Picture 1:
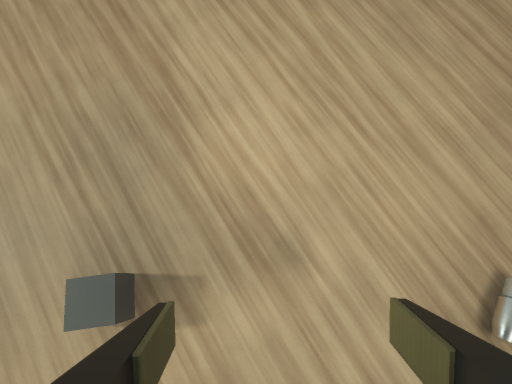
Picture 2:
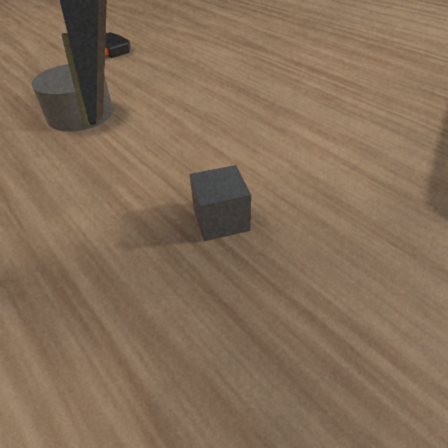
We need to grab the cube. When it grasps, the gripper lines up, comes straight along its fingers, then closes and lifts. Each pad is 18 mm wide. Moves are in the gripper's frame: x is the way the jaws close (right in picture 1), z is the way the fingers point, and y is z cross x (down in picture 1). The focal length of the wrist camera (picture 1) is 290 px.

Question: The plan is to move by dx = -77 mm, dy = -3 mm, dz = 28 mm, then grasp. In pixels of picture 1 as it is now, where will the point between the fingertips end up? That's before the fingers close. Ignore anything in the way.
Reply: (115, 288)

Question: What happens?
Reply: The fingers miss it, and close on air.

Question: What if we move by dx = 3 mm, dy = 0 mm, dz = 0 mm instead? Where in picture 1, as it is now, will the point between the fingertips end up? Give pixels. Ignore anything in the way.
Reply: (290, 320)

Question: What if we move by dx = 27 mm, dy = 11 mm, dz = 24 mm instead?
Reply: (334, 317)

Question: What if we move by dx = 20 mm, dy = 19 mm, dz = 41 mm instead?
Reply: (313, 316)

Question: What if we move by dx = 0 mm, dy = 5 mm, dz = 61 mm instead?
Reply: (272, 277)

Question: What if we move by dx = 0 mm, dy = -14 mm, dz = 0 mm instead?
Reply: (282, 284)

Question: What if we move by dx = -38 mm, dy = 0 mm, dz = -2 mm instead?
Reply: (182, 325)

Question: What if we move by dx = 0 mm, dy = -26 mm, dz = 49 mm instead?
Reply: (273, 230)
